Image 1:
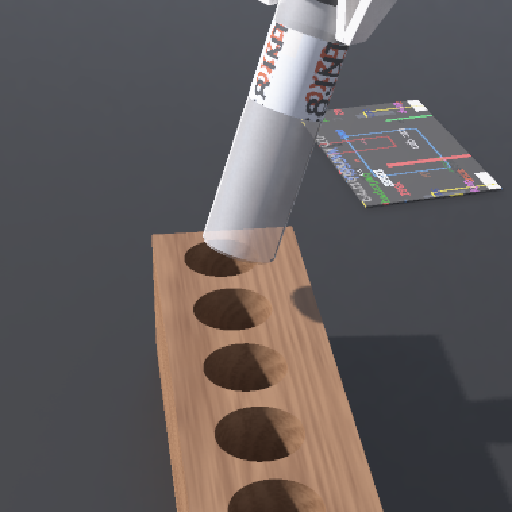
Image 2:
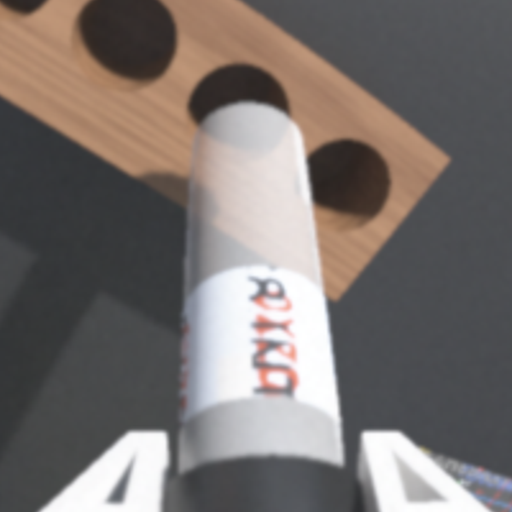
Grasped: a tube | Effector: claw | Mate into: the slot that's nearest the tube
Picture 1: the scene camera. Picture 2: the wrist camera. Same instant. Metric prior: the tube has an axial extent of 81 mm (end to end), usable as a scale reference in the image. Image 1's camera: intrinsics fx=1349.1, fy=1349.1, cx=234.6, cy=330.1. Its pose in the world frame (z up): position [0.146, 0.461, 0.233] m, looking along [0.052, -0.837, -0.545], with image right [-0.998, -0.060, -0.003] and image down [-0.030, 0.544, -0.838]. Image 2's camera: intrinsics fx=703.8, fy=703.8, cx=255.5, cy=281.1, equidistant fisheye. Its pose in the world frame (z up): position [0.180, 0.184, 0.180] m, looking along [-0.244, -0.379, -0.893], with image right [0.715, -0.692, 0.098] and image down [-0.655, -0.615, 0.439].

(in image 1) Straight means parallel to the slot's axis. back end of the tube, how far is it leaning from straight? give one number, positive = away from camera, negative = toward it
+13°

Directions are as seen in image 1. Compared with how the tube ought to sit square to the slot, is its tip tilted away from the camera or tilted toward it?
Toward it

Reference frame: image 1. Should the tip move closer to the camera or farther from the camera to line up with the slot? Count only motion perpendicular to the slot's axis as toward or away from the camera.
closer

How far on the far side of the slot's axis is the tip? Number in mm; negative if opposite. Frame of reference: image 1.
1.7
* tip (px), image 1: (237,250)
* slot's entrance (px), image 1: (232,308)
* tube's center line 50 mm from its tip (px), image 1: (298,68)
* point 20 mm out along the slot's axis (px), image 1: (232,243)
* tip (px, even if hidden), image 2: (247,146)
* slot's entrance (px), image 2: (238,114)
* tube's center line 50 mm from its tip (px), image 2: (257,375)
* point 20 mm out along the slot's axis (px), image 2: (246,138)
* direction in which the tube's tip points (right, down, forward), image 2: [-0.04, -0.74, 0.67]
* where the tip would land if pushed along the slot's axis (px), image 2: (239,124)
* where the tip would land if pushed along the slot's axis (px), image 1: (237,305)
